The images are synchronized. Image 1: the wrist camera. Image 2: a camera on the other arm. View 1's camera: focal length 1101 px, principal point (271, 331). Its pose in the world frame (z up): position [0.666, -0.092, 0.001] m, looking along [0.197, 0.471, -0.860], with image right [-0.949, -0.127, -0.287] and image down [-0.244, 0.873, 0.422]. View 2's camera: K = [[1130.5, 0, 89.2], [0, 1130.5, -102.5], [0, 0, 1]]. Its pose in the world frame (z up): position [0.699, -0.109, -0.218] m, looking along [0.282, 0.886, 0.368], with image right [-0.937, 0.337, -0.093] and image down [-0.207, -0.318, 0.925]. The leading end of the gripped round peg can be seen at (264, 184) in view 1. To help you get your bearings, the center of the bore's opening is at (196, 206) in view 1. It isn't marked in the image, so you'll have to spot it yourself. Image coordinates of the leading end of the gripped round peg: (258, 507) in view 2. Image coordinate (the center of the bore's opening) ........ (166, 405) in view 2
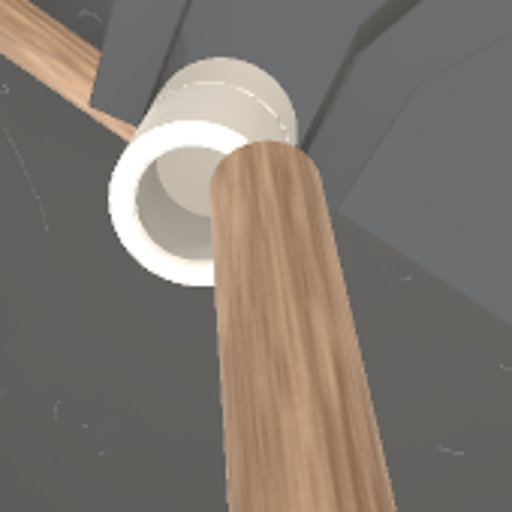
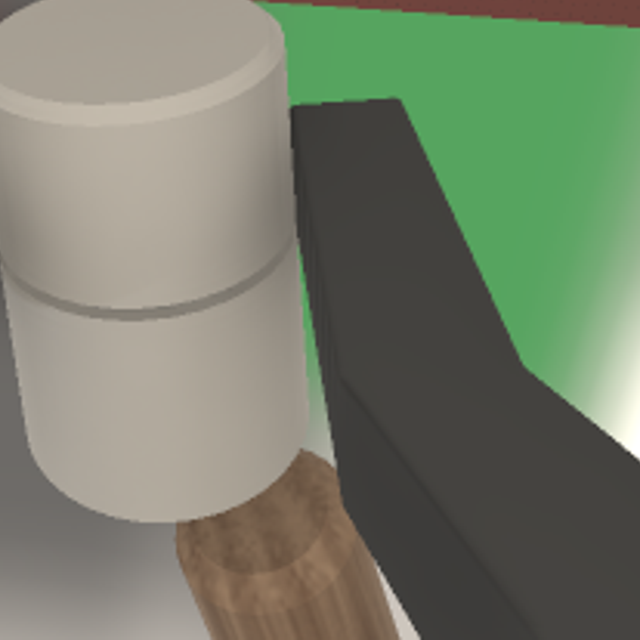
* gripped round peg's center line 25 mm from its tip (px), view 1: (279, 286)
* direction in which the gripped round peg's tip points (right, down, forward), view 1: [-0.08, -0.60, 0.80]
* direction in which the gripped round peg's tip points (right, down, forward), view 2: [-0.31, -0.88, -0.35]
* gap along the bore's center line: 3.2 mm
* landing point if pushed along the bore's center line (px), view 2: (255, 476)
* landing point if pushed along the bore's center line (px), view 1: (266, 176)
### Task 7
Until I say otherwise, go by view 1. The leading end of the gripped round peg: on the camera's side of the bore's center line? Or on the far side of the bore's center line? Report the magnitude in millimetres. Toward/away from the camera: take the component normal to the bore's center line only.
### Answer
7.5 mm to the camera's side
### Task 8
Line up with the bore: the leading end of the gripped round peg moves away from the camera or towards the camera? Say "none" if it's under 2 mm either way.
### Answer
away
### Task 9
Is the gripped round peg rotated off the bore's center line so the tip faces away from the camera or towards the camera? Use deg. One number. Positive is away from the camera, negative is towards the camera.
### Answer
-6
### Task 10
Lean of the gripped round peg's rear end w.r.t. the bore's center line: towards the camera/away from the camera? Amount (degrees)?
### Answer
6 degrees away
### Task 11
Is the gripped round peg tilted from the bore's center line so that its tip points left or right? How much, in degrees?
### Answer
11 degrees left
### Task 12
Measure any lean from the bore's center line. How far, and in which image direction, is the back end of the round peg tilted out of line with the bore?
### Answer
11° to the right
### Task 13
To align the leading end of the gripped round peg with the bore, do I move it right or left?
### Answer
left
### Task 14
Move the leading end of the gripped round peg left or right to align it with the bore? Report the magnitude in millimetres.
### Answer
8.3 mm left
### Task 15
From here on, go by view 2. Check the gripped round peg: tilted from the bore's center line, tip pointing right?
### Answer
no
